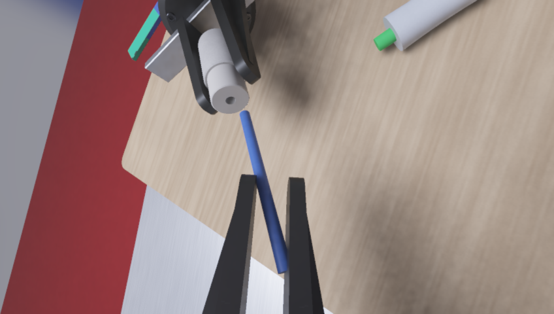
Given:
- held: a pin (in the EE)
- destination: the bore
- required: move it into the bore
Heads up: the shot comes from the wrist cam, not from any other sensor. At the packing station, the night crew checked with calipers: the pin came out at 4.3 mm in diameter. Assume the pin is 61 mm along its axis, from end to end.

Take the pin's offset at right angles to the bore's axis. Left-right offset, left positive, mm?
-4.3 mm

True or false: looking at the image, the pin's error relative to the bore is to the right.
True

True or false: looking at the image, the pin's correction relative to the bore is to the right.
False

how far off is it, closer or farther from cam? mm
closer, 2.4 mm

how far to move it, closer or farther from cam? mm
farther, 2.4 mm
